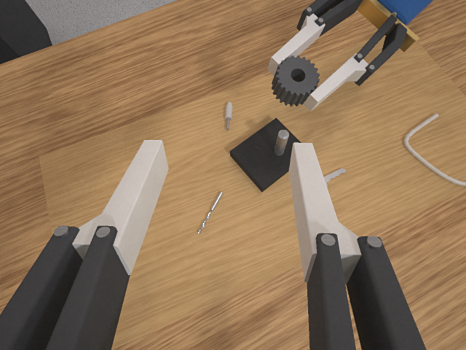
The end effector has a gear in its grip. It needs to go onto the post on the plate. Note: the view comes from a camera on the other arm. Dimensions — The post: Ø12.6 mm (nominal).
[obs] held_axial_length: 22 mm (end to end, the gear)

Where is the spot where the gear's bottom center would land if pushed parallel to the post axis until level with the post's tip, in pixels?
[282, 124]
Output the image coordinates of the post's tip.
[283, 133]
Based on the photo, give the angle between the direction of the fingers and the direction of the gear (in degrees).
90
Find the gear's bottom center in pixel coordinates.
[291, 87]
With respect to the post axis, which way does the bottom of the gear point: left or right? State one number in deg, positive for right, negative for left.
-8
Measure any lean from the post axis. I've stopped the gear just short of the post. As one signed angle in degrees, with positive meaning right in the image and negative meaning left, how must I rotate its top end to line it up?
-8°
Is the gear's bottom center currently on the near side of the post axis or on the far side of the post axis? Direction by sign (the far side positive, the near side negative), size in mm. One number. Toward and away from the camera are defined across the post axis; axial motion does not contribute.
12
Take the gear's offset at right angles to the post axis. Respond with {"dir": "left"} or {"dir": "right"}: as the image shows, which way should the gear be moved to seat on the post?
{"dir": "right"}
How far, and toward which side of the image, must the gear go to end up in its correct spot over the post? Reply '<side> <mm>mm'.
right 5mm
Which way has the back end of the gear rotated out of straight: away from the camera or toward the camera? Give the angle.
Toward the camera, 7°
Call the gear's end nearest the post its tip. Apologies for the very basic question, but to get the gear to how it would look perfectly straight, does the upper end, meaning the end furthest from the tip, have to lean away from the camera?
Yes
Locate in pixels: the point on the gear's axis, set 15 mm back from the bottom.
[295, 79]
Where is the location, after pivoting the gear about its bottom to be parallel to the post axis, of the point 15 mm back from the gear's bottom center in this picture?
[294, 77]
